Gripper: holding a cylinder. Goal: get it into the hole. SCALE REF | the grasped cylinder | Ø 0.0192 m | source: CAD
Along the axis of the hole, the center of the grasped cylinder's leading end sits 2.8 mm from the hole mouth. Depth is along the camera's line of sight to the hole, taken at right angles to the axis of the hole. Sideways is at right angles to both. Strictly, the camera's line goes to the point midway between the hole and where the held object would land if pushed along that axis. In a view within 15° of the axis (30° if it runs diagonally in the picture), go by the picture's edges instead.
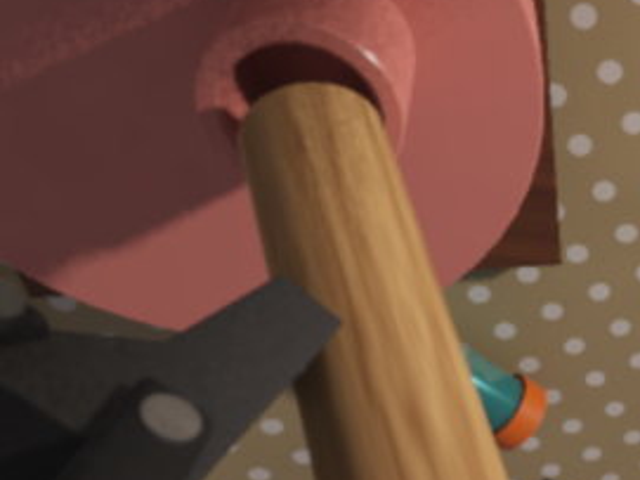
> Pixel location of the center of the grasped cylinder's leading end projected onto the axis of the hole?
[298, 123]

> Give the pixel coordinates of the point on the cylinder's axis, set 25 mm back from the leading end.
[346, 251]

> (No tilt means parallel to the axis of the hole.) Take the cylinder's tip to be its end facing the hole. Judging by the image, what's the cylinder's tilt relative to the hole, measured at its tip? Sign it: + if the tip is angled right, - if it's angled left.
-19°

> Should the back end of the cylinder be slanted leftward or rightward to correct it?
It should be slanted leftward.

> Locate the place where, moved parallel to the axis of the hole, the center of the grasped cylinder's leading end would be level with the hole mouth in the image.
[313, 120]

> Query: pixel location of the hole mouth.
[301, 115]

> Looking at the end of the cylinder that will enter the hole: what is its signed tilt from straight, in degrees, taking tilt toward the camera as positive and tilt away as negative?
7°

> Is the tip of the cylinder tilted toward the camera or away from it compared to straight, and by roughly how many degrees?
Toward the camera, 7°

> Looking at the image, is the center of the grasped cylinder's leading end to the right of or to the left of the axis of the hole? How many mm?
1.7 mm right

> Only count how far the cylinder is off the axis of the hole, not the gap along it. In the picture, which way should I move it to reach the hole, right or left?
left

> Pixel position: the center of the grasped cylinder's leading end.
[310, 129]
